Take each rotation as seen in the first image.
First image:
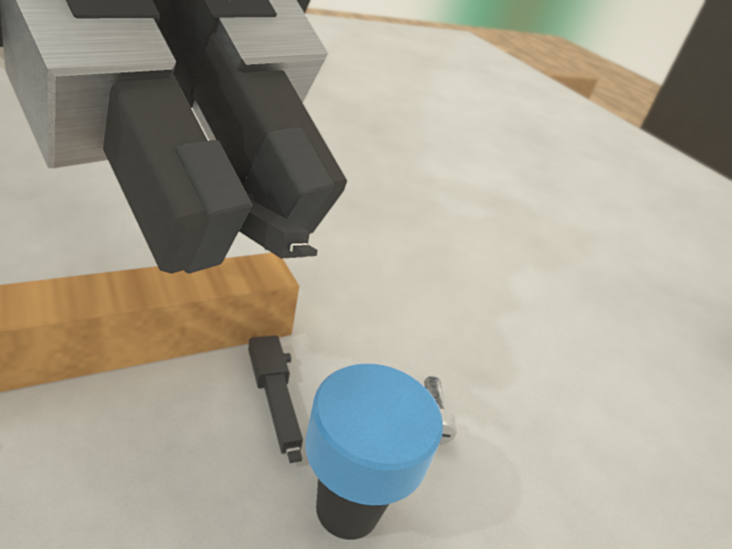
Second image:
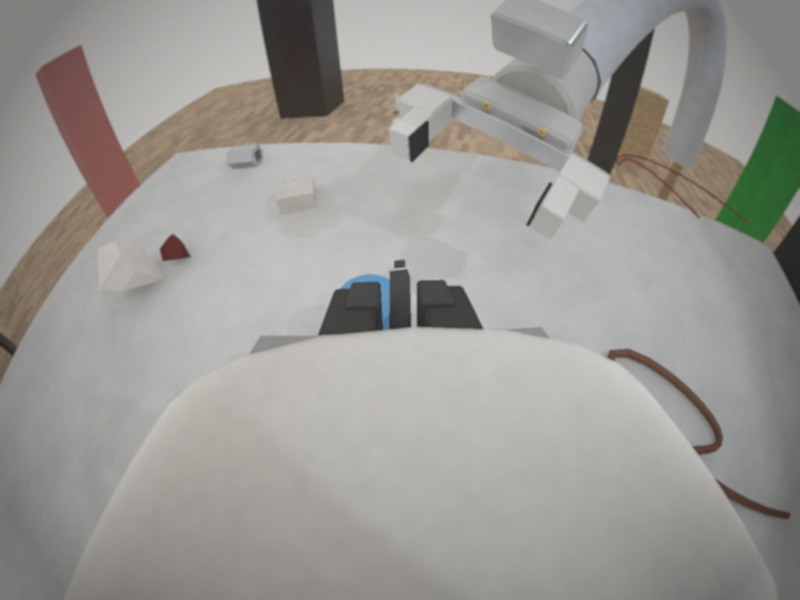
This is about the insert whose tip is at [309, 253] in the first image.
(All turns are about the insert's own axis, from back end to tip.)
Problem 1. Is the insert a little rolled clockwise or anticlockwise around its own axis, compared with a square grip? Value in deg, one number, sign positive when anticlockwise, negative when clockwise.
-12
